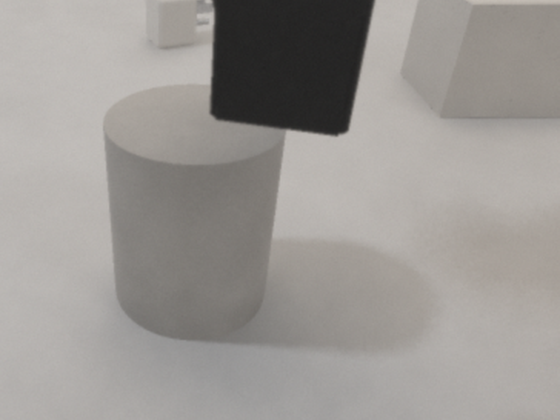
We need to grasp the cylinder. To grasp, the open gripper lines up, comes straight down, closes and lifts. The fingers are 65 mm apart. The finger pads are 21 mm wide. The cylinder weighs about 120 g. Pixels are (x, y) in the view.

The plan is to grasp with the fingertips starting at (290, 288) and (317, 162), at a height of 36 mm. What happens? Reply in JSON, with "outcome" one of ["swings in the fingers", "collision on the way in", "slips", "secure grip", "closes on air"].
{"outcome": "slips"}
